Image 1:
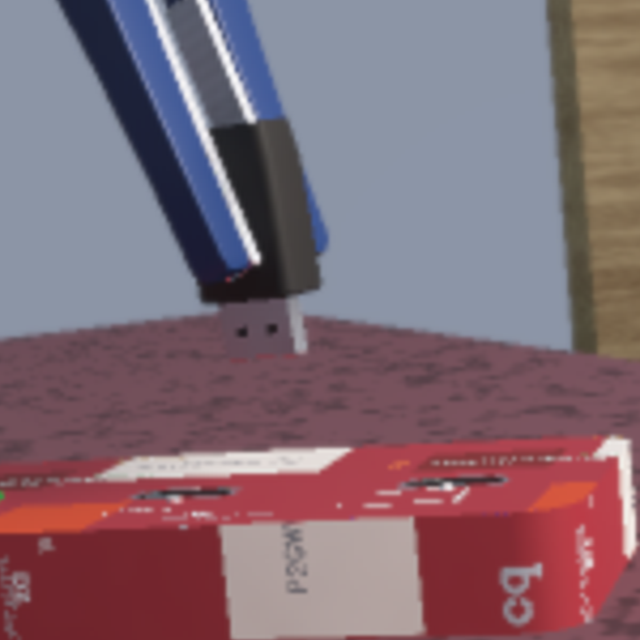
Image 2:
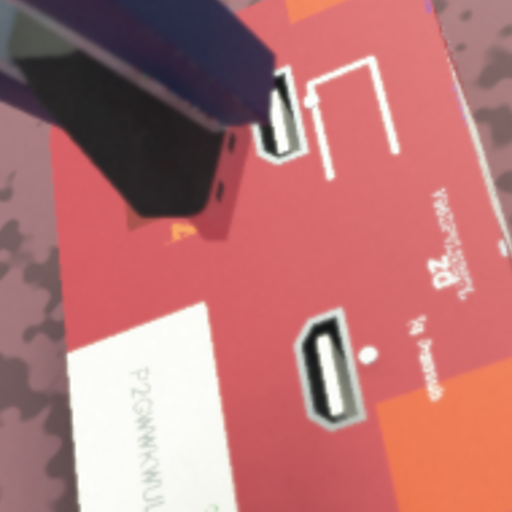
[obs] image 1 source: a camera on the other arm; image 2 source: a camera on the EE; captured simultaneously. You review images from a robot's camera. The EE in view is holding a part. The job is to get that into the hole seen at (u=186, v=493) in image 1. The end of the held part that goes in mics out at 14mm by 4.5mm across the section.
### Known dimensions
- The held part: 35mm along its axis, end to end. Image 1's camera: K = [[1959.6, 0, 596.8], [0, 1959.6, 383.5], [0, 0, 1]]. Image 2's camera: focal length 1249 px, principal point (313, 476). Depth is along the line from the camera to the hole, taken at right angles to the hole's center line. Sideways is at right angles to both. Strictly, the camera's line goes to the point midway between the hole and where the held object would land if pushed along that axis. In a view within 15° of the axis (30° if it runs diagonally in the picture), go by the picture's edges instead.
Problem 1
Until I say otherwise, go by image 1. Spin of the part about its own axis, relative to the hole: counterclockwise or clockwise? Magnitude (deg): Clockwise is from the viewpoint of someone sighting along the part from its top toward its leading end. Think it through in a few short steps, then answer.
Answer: Across its leading end, its midline runs from (237, 358) to (306, 353)
Matched to the hole, that would run from (228, 361) to (315, 350)
So it's rolled about 23° clockwise
Answer: clockwise, 23°
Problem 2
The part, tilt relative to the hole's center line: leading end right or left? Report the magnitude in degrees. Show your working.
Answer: Leading end at (271, 355)
30 mm back along its center line: (237, 159)
If it were straight, that would be at (251, 157)
The difference has a component of 14.4 px left
At about 6.76 px/mm, that's 14.4 / 6.76 = 2.1 mm
Its top leans asin(2.1 / 30) = 4° that way, so its leading end points right
Answer: right, 4°
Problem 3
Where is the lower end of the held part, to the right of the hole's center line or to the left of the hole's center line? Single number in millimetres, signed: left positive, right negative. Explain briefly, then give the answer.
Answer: Leading end at (271, 355), hole at (186, 493)
Gap along the axis ≈ 20.2 mm
Pushed straight in, it lands at (284, 485)
Its miss has a component of 98.0 px right
Scale that way ≈ 6.63 px/mm
Offset = 98.0 / 6.63 = 14.8 mm
Answer: -14.8
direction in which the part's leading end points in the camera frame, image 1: [0.15, 0.98, 0.13]
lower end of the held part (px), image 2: (223, 188)
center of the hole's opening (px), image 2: (327, 371)
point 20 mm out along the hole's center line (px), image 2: (263, 283)
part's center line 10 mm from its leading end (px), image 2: (185, 137)
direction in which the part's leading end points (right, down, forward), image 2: [0.34, 0.34, 0.88]
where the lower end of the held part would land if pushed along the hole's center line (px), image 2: (289, 282)
